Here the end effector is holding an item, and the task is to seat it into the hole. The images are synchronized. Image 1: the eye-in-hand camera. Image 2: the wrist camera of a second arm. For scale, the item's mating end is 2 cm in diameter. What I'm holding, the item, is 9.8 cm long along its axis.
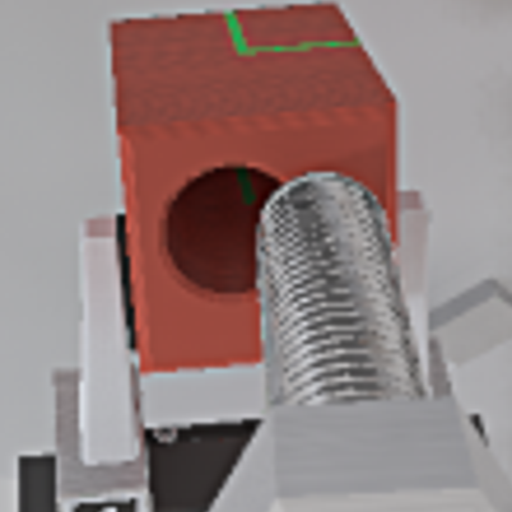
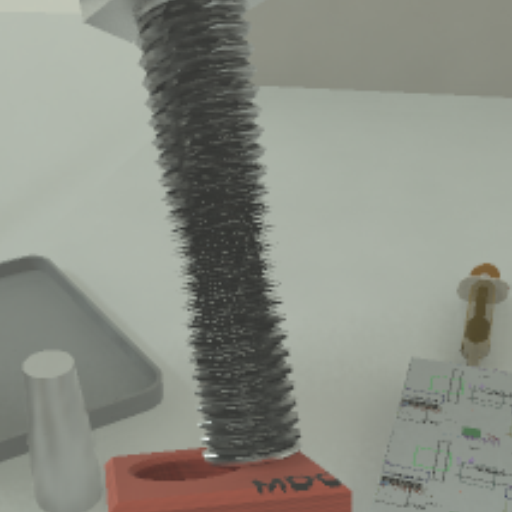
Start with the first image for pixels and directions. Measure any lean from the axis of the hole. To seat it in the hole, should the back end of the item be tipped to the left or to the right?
right
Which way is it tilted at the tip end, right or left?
right
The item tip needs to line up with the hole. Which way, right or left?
left
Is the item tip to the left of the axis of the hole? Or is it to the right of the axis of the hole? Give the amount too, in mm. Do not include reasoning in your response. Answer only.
13 mm right
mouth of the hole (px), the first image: [233, 234]
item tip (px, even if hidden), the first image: [321, 231]
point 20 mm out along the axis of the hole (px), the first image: [247, 289]
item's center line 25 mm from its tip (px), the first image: [332, 303]
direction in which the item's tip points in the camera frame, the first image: [0.02, -0.53, 0.85]
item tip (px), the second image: [252, 454]
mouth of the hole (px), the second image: [186, 465]
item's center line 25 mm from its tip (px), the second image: [234, 327]
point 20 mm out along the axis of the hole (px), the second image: [178, 364]
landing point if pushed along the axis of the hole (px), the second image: [253, 459]
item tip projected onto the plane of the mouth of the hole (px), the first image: [320, 228]
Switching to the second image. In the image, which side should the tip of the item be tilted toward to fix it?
Left
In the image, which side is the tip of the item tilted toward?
Right
